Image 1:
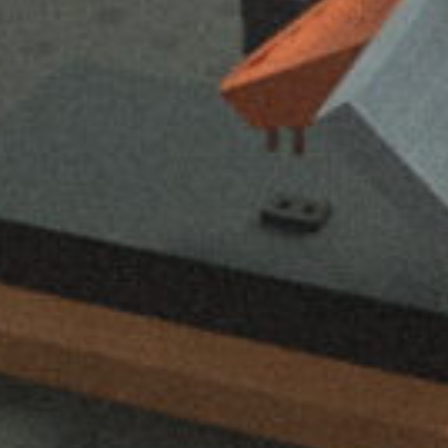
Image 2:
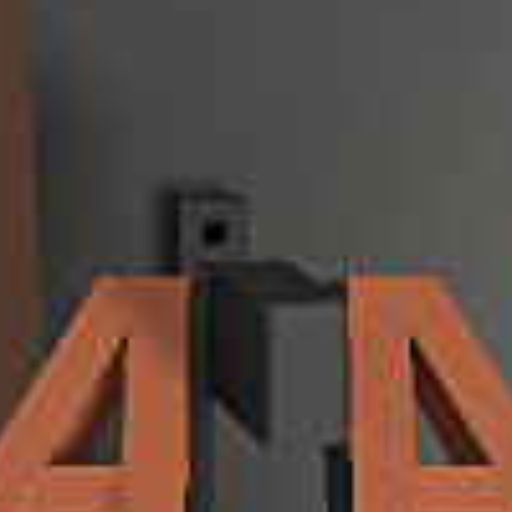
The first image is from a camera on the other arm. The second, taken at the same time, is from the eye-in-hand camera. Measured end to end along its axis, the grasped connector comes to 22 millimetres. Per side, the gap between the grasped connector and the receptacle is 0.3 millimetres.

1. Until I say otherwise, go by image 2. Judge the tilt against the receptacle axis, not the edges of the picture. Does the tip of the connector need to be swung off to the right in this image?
Yes.
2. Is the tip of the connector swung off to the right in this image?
No.
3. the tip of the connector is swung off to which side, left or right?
left
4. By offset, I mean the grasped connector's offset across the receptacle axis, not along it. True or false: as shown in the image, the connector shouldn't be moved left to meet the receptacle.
True
